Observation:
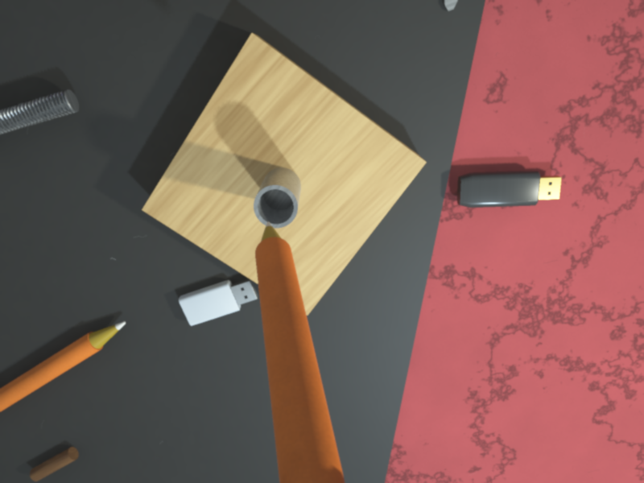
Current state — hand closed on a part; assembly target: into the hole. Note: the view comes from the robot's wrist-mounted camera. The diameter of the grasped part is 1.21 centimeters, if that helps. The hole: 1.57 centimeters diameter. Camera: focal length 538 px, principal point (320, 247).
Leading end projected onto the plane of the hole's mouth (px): (276, 199)
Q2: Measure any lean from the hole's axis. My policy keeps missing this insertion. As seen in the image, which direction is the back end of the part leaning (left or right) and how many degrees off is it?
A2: Right, 12 degrees
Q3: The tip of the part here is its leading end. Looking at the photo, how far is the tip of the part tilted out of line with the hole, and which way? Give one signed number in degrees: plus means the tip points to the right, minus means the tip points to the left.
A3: -12°
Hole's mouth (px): (275, 206)
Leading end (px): (268, 223)
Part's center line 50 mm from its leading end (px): (281, 299)
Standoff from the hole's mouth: 37 mm
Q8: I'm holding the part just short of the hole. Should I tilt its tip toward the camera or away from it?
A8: Away from the camera.
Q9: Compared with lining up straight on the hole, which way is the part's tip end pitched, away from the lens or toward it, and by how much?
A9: Toward the lens, 7°
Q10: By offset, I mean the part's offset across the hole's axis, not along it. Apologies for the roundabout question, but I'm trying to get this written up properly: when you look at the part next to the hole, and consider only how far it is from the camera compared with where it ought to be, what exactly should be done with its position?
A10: Move it farther from the camera
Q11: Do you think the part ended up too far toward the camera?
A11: Yes
